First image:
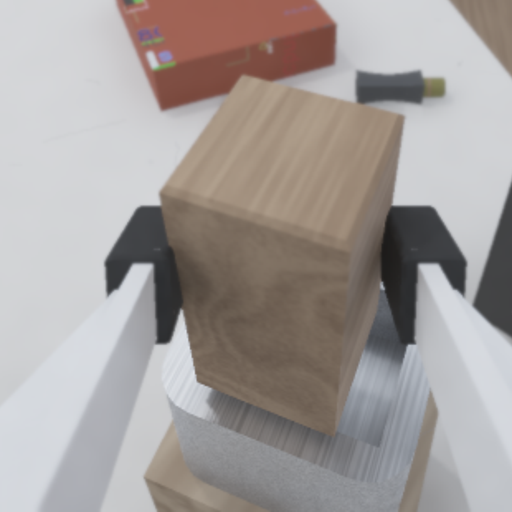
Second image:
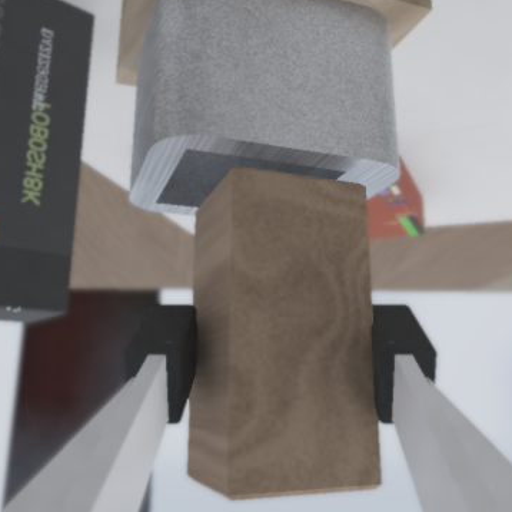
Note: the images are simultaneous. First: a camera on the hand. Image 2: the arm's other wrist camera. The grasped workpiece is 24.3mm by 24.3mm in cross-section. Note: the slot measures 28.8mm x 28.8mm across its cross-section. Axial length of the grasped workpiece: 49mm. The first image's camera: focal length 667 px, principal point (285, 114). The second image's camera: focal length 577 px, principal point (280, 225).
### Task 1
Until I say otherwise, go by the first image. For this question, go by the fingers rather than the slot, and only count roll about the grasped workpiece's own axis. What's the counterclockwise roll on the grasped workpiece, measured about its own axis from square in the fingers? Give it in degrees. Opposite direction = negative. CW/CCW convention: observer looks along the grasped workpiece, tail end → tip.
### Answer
-22
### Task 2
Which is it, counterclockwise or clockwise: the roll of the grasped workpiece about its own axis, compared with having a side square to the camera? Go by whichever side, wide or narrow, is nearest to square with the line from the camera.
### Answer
Clockwise
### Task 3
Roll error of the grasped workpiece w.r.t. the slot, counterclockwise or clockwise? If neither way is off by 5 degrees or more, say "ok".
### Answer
ok
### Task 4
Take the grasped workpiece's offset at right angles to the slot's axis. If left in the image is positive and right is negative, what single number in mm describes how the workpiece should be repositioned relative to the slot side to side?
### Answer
-5.8 mm
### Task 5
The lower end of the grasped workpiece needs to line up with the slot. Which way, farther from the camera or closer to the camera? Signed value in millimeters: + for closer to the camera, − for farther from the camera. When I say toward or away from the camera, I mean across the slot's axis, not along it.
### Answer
-2.8
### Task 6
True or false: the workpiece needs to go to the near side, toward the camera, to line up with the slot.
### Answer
False
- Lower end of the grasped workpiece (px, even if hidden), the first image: (290, 347)
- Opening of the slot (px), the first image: (323, 341)
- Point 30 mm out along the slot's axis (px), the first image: (329, 237)
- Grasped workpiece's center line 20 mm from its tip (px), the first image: (290, 281)
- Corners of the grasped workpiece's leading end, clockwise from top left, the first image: (257, 276), (371, 315), (330, 432), (204, 382)
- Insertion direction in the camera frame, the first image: [0.01, 0.75, 0.66]
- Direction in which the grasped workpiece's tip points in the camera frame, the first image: [0.01, 0.75, 0.66]
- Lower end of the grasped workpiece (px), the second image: (275, 195)
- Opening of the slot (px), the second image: (244, 188)
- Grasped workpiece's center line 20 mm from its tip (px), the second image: (276, 303)
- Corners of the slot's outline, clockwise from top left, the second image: (186, 148), (346, 171), (285, 217), (155, 203)
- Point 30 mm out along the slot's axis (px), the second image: (243, 349)
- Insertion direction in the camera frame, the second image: [-0.01, -0.96, 0.28]
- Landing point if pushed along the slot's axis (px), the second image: (275, 183)
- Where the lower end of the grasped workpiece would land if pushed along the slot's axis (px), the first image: (290, 354)
